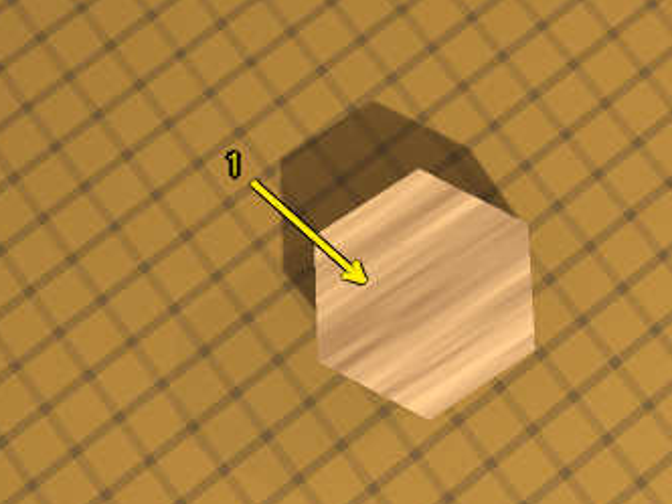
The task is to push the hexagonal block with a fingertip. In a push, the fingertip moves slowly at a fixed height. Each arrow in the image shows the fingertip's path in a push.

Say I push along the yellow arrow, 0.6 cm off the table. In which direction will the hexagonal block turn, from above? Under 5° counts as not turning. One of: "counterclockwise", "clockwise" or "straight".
counterclockwise
